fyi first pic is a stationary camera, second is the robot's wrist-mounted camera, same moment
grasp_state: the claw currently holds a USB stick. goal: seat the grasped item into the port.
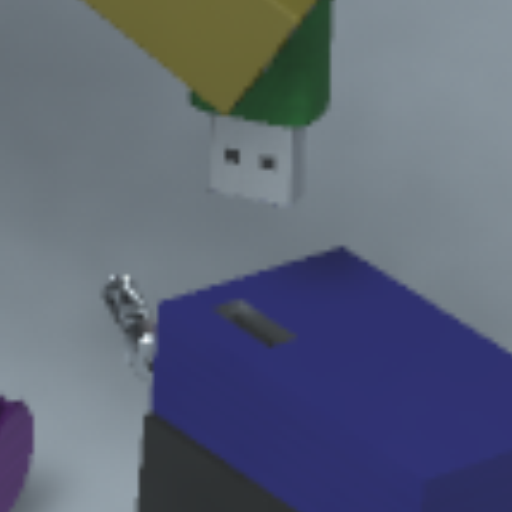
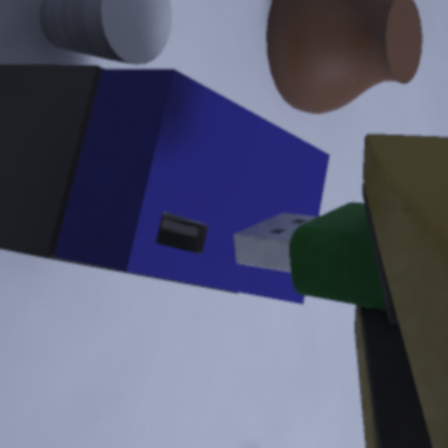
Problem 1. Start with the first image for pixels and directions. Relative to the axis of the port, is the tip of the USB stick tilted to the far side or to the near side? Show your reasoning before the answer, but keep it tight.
Tip at [256, 194]
10 mm back along its center line: [258, 123]
If it were straight, that would be at [262, 125]
The difference has a component of 2.4 px to the far side
At about 3.31 px/mm, that's 2.4 / 3.31 = 0.7 mm
Its rear end leans asin(0.7 / 10) = 4° that way, so its tip points to the near side
Answer: near side
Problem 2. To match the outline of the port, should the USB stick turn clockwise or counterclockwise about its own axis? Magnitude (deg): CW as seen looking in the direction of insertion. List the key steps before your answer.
Across its tip, its midline runs from [215, 186] to [296, 202]
Matched to the port, that would run from [227, 180] to [284, 208]
So it's rolled about 26° counterclockwise
Answer: 26° clockwise
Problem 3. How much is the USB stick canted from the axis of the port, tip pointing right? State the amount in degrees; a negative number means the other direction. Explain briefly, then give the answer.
Tip at [256, 194]
10 mm back along its center line: [258, 123]
If it were straight, that would be at [262, 125]
The difference has a component of 4.5 px left
At about 7.53 px/mm, that's 4.5 / 7.53 = 0.6 mm
Its rear end leans asin(0.6 / 10) = 3° that way, so its tip points right
Answer: 3
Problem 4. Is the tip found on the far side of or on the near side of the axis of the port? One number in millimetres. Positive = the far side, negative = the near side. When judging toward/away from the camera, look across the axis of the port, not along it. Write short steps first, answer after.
The first image: tip at [256, 194], port at [254, 323]
The second image: tip at [259, 237], port at [183, 233]
Let g be the gap along the axis, d the offset away from the first image's camera, and s the offset to the right in the first image
s ≈ -1.4 mm
In the first image it looks 16.9 mm out along the axis: 0.89 g + 0.46 d = 16.9
In the second image it looks 11.5 mm out along the axis: 0.78 g - 0.44 d + 0.45 s = 11.5
Solving: g = 17.3 mm, d = 3.2 mm
Answer: 3.2
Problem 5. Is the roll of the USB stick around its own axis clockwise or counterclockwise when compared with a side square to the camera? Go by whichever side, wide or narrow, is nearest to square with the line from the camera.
clockwise
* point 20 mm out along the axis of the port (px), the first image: [267, 188]
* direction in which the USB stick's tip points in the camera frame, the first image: [-0.01, 0.85, 0.53]
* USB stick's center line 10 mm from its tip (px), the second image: [313, 244]
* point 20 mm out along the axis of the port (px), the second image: [284, 249]
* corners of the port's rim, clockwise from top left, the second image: [162, 211], [208, 225], [202, 254], [155, 243]
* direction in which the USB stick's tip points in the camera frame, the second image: [-0.79, 0.00, 0.61]
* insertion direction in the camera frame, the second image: [-0.84, -0.03, 0.54]
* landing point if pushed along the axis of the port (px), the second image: [172, 224]
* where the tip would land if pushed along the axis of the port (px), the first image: [245, 311]
